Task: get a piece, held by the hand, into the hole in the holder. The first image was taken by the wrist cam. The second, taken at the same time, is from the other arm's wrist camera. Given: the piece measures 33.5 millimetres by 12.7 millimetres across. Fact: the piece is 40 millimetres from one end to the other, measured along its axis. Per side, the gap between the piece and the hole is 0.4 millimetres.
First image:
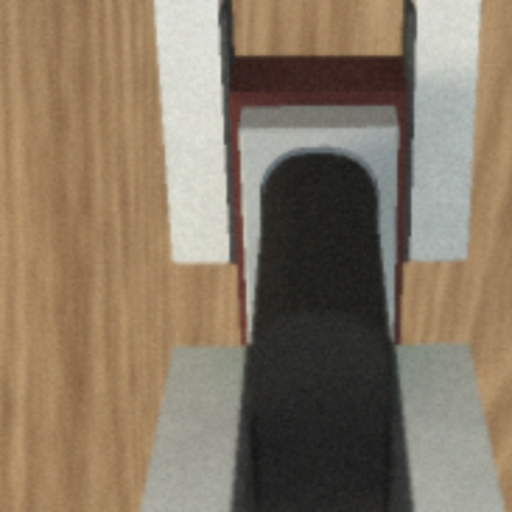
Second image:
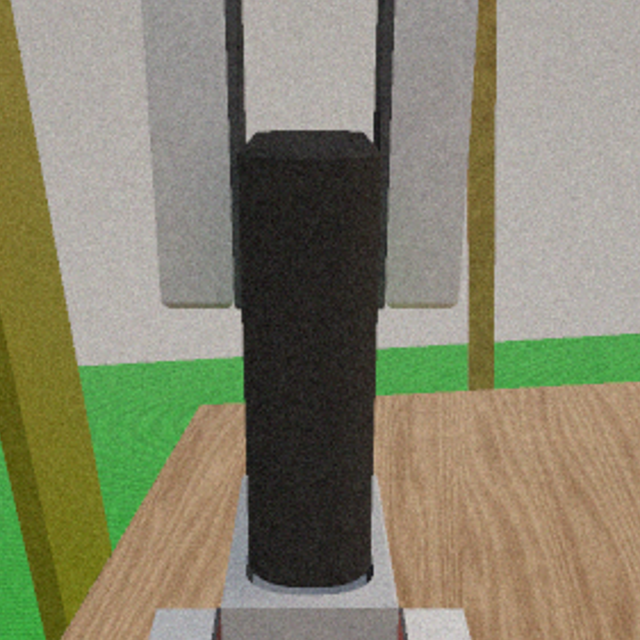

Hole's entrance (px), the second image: (309, 529)
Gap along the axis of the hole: 0 mm
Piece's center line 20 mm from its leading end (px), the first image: (321, 369)
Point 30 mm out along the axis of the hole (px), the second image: (309, 252)
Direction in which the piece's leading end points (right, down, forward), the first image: [-0.01, -0.53, 0.85]
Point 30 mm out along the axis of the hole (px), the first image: (321, 417)
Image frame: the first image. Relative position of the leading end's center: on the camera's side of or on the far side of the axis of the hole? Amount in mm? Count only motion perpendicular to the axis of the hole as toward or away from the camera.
0 mm
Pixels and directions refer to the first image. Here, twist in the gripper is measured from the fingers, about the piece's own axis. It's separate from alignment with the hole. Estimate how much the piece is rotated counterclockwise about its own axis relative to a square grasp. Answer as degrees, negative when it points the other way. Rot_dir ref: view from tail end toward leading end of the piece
0
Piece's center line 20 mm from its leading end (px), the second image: (309, 349)
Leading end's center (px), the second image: (309, 527)
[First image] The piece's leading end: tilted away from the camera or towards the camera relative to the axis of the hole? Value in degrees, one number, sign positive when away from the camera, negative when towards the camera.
0
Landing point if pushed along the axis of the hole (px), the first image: (320, 286)
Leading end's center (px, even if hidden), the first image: (320, 287)
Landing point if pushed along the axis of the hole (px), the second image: (309, 529)
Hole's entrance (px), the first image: (320, 286)
